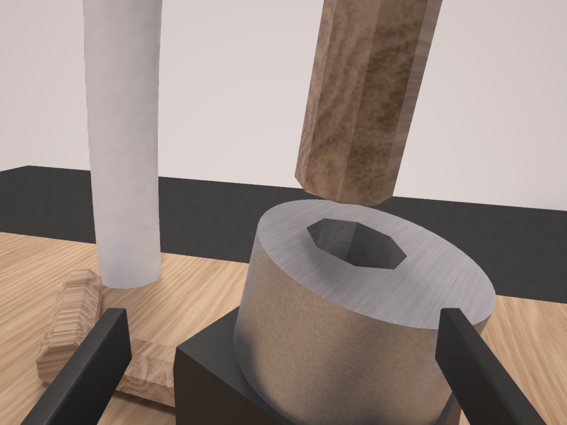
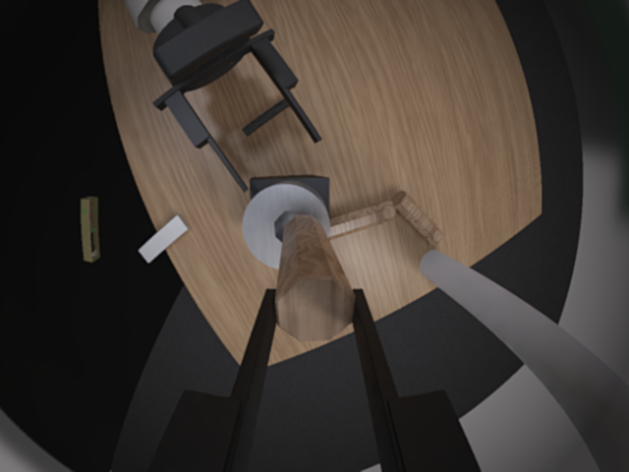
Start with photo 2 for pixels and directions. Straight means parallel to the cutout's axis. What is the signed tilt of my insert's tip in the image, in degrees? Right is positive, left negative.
-5°

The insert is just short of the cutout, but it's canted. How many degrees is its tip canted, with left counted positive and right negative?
+5°

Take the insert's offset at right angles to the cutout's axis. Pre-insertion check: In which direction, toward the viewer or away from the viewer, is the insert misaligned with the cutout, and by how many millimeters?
Toward the viewer, 3 mm

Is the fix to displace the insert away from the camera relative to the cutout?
Yes

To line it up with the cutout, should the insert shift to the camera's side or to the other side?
the other side

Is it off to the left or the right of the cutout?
right
